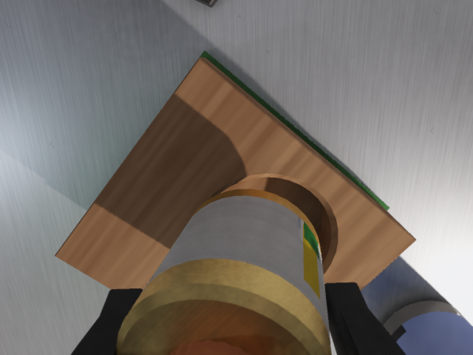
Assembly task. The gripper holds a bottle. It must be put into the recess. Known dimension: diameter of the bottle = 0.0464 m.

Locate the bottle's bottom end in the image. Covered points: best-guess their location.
(251, 248)
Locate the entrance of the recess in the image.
(265, 243)
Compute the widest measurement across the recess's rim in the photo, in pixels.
136 px
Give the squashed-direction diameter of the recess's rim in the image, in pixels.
118 px
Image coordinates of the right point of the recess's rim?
(332, 232)
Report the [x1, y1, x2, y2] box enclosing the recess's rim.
[196, 179, 332, 298]
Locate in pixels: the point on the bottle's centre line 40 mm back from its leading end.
(228, 341)
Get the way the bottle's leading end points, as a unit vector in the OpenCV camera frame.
[0.18, -0.34, 0.92]
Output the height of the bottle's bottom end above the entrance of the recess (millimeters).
8.7 mm
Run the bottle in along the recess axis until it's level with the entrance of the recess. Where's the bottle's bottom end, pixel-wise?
(249, 236)
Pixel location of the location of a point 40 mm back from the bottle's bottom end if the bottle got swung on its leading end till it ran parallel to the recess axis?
(262, 342)
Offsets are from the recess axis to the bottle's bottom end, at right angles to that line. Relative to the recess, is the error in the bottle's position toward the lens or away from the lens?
Toward the lens
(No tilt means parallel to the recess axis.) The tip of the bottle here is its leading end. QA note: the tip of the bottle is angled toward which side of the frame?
Right
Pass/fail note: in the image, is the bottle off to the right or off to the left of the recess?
Off to the left
